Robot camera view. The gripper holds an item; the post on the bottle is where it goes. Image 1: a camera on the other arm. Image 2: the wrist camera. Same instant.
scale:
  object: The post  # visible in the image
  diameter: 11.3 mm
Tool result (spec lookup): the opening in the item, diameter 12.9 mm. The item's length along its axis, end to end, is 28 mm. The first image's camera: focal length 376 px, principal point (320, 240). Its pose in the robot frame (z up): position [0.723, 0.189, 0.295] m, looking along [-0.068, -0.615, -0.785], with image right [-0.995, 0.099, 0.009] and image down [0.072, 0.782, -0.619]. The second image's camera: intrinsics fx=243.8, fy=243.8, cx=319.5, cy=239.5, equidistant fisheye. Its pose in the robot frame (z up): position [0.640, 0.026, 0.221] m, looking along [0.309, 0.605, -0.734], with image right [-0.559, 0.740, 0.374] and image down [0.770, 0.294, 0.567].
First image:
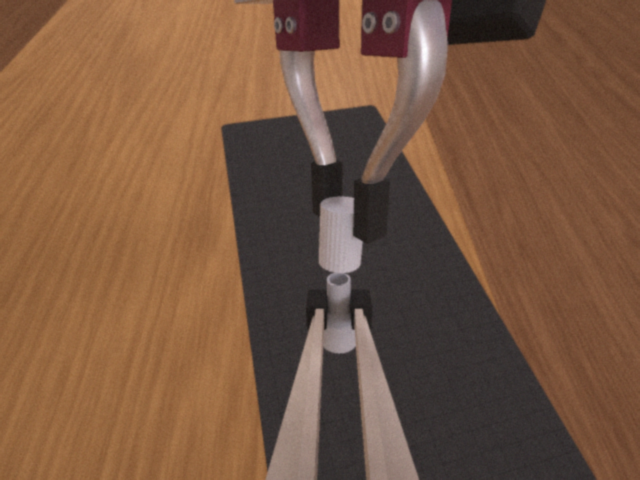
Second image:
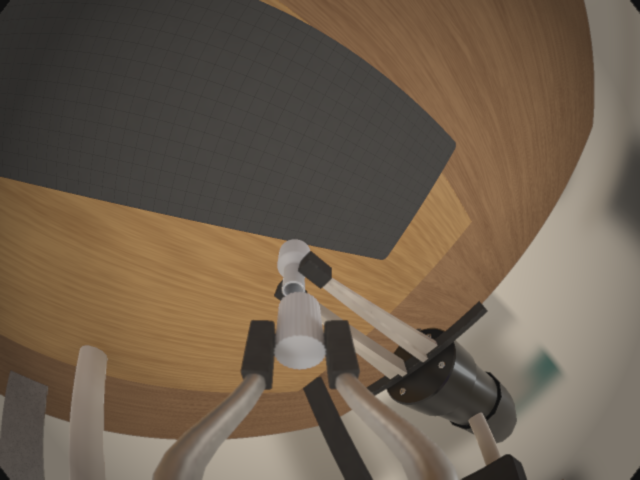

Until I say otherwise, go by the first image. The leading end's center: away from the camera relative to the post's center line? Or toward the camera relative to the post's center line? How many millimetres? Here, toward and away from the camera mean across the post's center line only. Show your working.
The first image: leading end at (339, 261), post at (338, 279)
The second image: leading end at (299, 308), post at (293, 290)
Let g be the gap along the axis, d the offset away from the first image's camera, and s the offset to the right in the first image
s ≈ 0.4 mm
In the first image it looks 7.7 mm out along the axis: 0.81 g + 0.59 d = 7.7
In the second image it looks 8.4 mm out along the axis: 0.6 g - 0.49 d - 0.64 s = 8.4
Solving: g = 11.8 mm, d = -3.2 mm
So: toward, 3.2 mm
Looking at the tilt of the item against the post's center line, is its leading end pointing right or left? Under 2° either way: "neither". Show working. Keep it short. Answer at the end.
Leading end at (339, 261)
20 mm back along its center line: (342, 221)
If it were straight, that would be at (339, 222)
The difference has a component of 2.6 px right
At about 2.35 px/mm, that's 2.6 / 2.35 = 1.1 mm
Its back end leans asin(1.1 / 20) = 3° that way, so its leading end points left
So: left
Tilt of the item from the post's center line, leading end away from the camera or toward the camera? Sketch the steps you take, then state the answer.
If it were straight, the item would be seen about 57° from end-on
It's seen about 59° from end-on
Its back end leans 59 - 57 = 2° away from the camera, so its leading end points toward the camera
So: toward
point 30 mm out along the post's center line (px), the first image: (338, 222)
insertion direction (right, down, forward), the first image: [0.03, 0.87, 0.50]
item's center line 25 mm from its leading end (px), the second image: (299, 348)
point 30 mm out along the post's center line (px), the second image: (292, 335)
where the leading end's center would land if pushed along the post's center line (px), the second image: (299, 293)
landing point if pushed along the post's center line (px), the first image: (339, 283)
